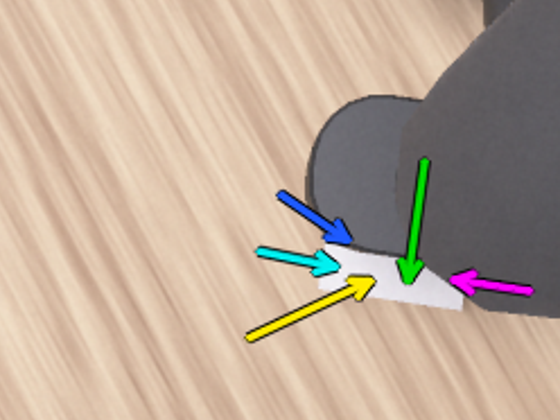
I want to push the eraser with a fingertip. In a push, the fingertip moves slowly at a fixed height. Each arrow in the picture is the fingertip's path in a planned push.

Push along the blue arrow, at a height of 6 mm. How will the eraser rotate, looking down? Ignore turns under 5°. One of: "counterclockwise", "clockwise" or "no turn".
no turn

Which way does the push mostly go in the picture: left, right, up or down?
right
